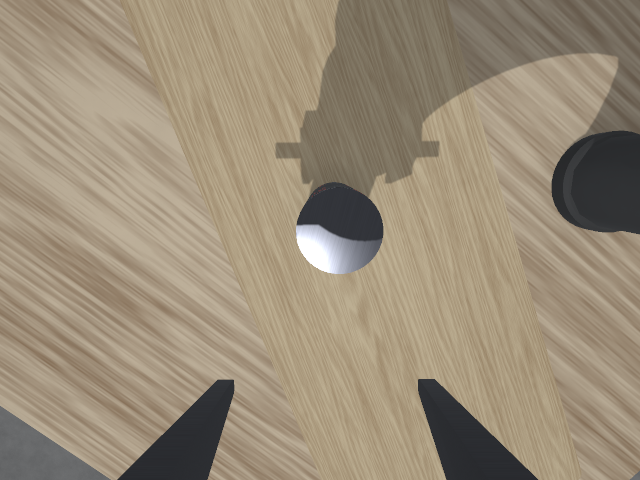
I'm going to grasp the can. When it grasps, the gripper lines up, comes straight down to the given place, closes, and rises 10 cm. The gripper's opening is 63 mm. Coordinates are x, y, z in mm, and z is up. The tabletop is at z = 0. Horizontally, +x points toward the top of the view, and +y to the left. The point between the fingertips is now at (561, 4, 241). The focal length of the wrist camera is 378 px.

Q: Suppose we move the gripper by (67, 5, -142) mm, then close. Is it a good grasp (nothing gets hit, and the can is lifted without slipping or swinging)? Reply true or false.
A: false
